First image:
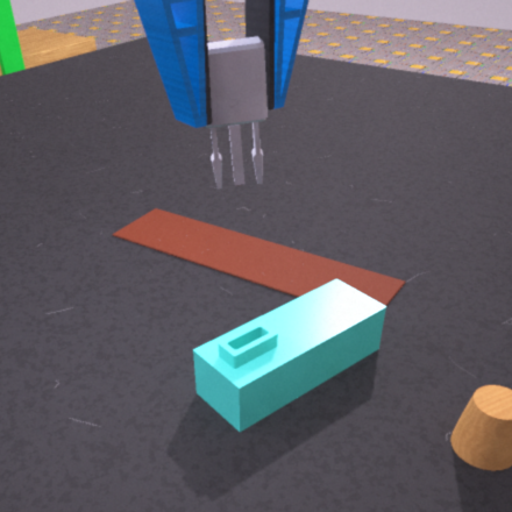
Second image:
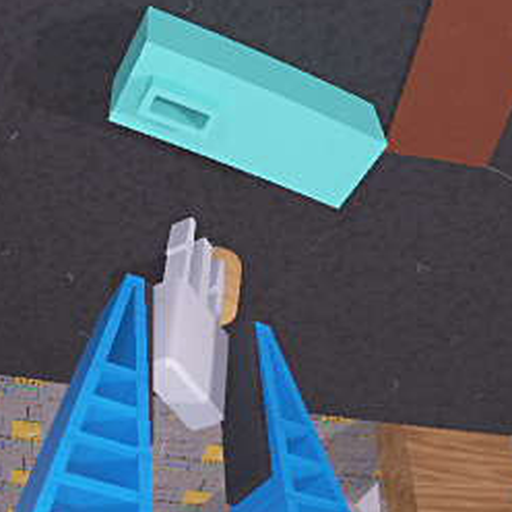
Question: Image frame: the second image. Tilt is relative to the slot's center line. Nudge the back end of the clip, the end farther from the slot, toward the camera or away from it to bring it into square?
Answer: Away from it
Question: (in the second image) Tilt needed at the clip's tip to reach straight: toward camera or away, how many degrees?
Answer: Toward, 2°
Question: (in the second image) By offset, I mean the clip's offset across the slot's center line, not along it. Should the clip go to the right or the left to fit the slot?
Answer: It should go to the left.
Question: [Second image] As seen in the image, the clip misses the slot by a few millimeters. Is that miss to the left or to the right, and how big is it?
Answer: To the right, 4.0 mm
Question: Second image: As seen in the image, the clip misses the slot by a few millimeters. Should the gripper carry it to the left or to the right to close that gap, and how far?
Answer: To the left, 4.0 mm
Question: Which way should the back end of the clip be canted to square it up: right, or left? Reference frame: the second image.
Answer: It should be canted right.
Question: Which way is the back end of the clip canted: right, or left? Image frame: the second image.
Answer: It's canted left.
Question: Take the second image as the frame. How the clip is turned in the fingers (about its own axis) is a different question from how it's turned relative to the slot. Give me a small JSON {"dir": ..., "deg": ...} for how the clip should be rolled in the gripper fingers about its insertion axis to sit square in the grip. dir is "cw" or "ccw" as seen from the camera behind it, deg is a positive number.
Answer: {"dir": "ccw", "deg": 31}
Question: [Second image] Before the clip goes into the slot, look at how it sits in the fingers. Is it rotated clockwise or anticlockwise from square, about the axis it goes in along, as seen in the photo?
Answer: It's rotated clockwise from square.
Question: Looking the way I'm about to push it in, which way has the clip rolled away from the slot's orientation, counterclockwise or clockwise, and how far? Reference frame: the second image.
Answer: Clockwise, 35°.
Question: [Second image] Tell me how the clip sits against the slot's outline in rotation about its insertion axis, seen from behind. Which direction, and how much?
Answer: Clockwise, 35 degrees
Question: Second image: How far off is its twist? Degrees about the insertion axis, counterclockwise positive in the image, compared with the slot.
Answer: -35
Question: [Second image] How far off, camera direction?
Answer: 4.8 mm too close to the camera.
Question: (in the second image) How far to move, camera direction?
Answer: 4.8 mm away from the camera.
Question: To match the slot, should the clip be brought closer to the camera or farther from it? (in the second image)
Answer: Farther
